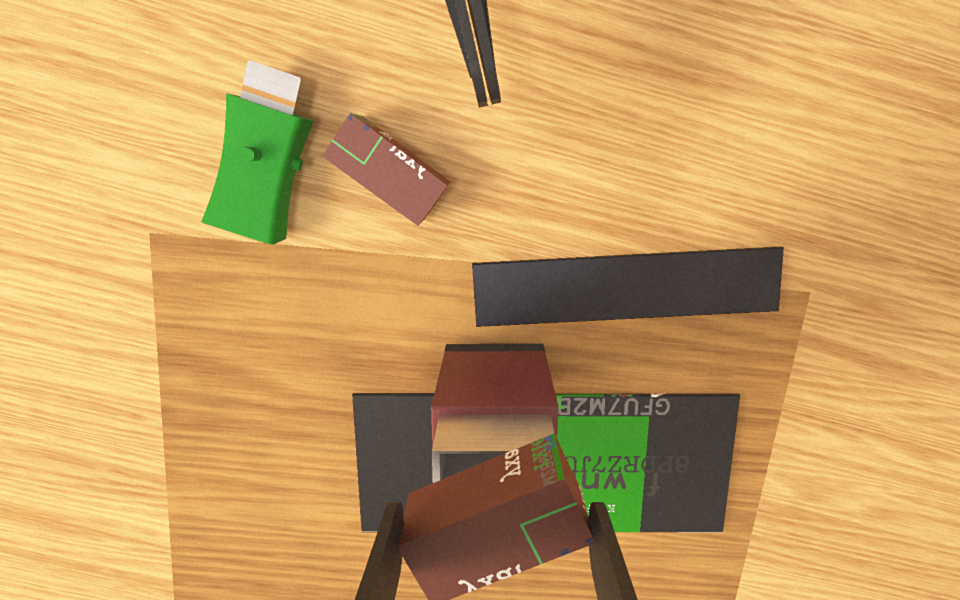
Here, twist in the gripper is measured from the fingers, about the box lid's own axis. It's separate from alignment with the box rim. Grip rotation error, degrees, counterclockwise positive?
+25°
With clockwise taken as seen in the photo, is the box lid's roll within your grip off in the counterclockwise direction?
Yes
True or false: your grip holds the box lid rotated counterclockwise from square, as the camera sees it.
True
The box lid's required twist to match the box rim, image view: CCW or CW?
CW
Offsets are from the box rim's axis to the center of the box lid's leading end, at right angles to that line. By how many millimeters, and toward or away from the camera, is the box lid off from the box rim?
2 mm toward the camera.
